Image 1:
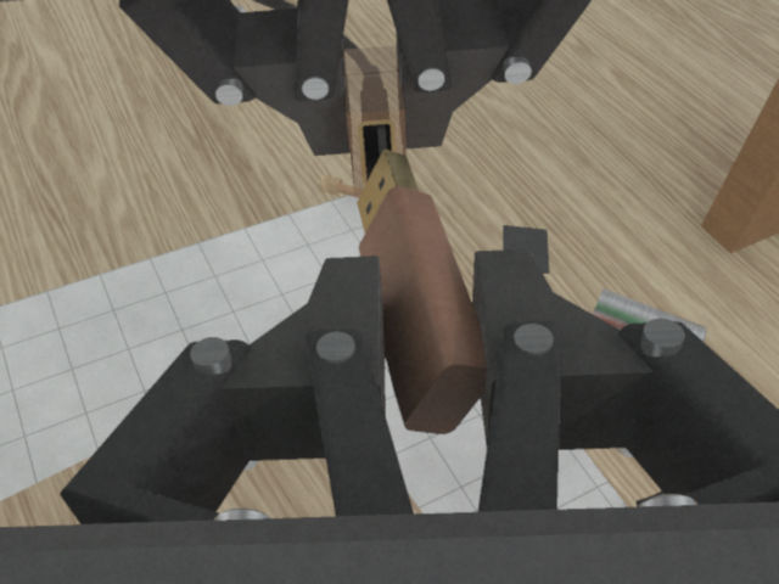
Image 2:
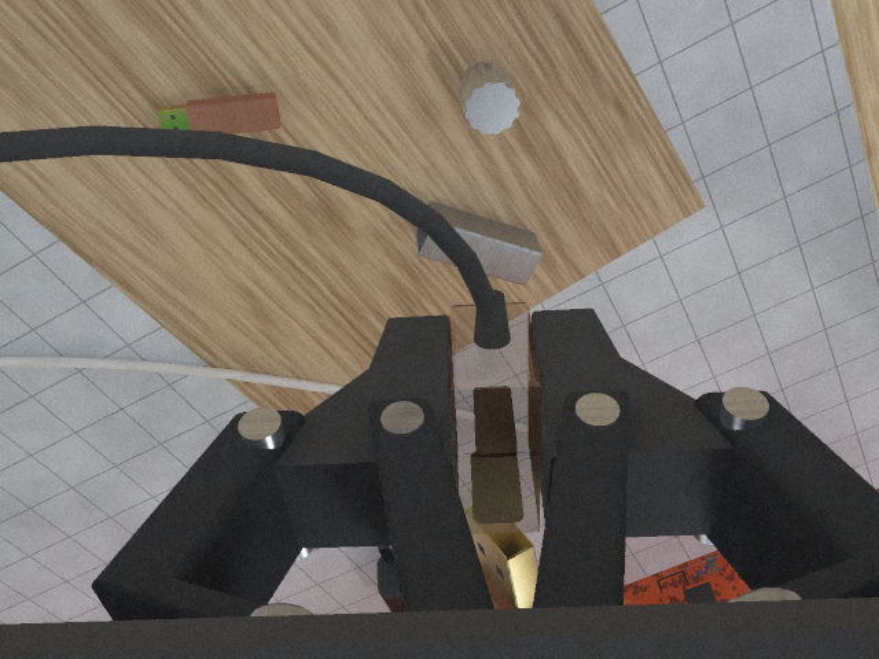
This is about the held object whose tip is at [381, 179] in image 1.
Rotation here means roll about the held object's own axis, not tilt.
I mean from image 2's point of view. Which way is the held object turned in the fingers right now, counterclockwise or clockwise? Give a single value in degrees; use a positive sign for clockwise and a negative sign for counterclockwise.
-28

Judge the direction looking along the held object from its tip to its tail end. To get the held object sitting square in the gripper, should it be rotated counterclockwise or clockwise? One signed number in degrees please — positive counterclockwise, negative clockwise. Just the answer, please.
-28

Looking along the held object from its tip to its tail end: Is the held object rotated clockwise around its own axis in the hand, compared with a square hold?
no

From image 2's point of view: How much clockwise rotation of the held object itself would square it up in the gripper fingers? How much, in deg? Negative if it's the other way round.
28
